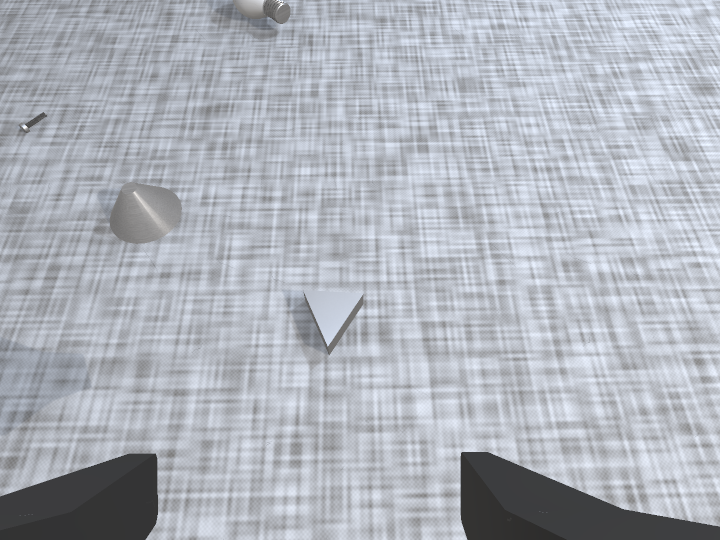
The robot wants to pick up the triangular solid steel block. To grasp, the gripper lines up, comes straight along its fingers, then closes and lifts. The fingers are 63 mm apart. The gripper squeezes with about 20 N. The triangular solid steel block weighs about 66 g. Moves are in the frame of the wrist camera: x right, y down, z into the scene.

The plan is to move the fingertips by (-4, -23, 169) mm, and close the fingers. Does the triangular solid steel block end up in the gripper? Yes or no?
No

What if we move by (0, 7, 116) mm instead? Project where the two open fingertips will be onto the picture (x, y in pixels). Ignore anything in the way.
(266, 386) and (406, 385)

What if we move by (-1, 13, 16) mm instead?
(180, 512) and (442, 511)

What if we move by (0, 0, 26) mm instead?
(199, 442) and (440, 441)

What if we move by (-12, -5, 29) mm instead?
(159, 419) and (394, 418)

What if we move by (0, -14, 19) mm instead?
(189, 396) and (444, 395)

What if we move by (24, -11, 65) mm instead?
(307, 368) and (491, 368)
